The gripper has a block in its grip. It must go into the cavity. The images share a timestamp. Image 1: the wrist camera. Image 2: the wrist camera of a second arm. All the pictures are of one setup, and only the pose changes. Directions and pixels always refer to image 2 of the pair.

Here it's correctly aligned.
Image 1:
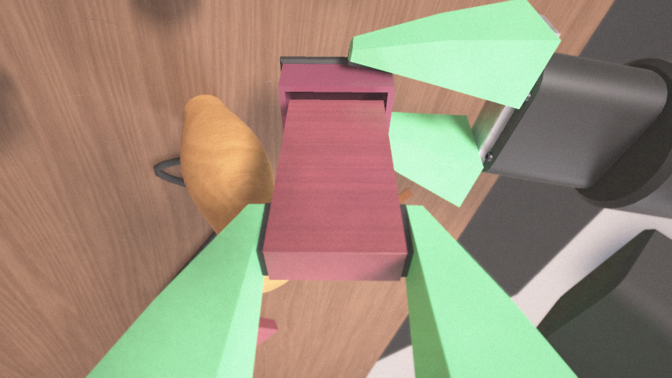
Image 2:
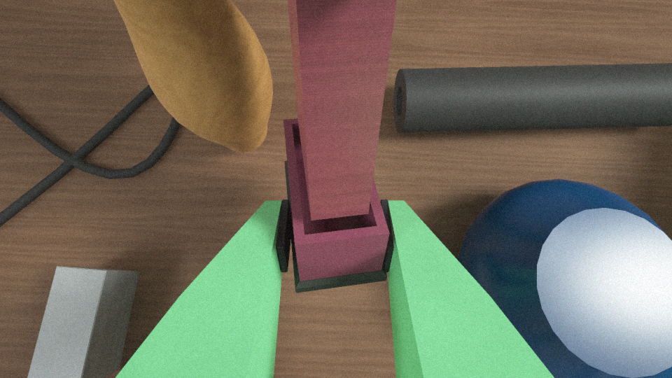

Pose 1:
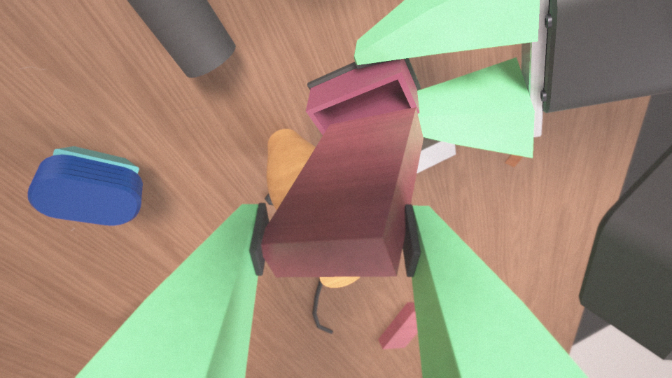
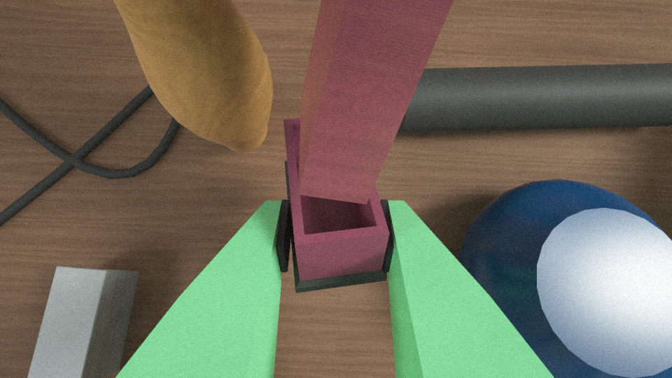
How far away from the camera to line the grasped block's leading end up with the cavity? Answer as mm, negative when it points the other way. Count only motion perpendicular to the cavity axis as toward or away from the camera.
+6.6
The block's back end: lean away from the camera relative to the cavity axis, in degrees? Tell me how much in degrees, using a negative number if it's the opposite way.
+7.3

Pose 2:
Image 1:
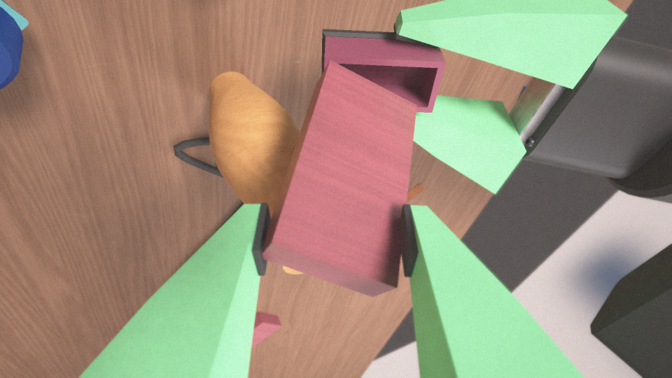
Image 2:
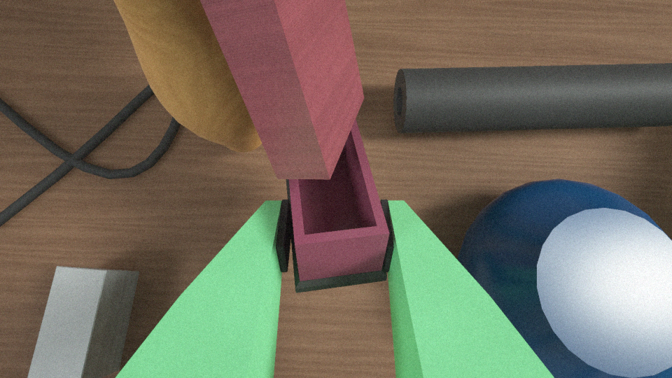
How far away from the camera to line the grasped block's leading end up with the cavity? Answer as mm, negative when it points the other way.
-6.6
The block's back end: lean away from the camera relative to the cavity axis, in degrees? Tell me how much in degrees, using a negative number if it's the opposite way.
+8.9

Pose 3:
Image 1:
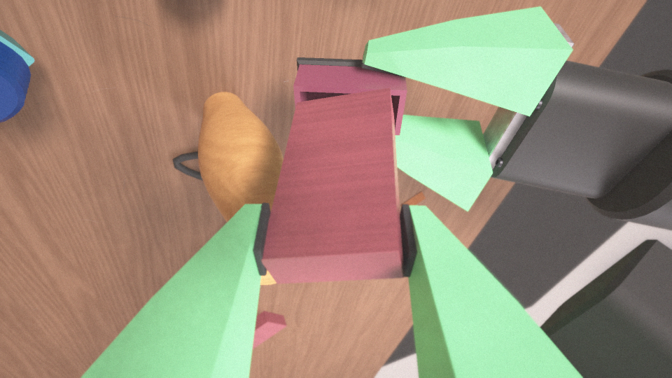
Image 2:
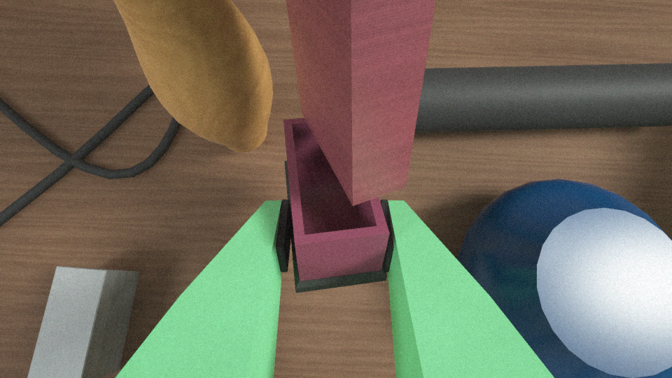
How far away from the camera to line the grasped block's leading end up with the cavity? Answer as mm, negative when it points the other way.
-2.1
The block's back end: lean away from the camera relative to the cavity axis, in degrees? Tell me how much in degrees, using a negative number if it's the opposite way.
-0.4

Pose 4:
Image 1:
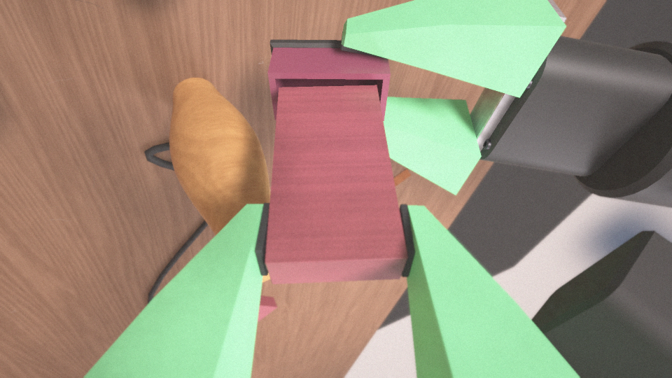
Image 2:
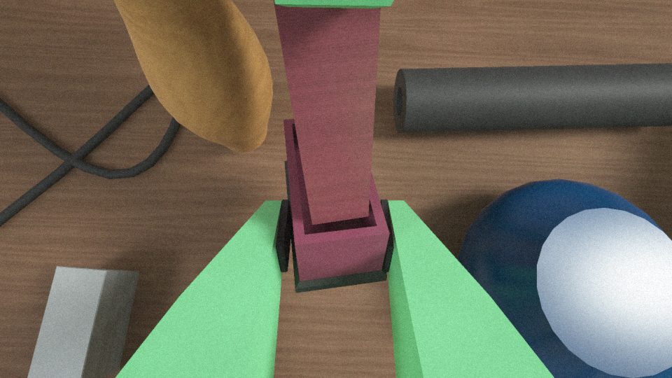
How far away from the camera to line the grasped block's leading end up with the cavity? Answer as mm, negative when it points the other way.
-0.4
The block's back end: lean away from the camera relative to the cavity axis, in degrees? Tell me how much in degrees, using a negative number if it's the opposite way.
-3.4

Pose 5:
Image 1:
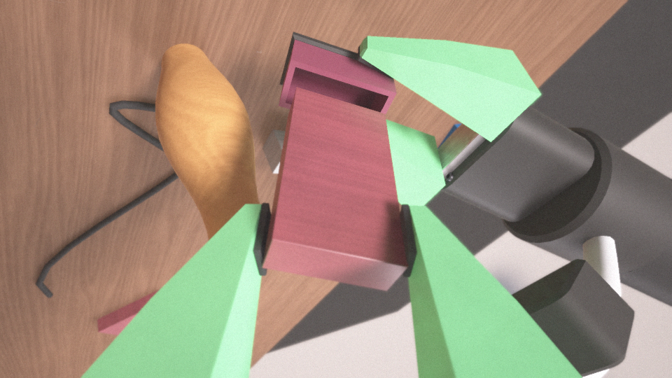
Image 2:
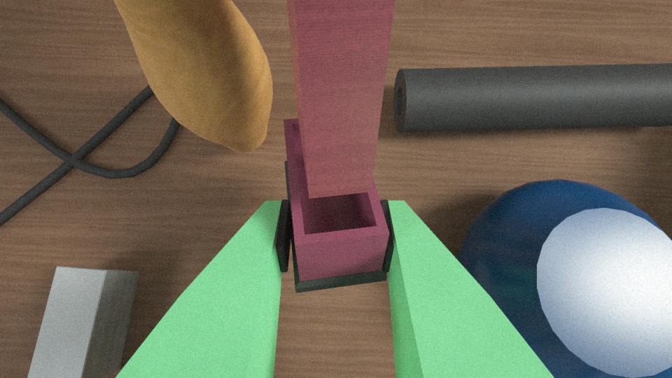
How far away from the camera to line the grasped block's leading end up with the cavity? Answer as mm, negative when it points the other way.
+0.1
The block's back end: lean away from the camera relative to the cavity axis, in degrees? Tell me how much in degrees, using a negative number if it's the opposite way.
+0.1
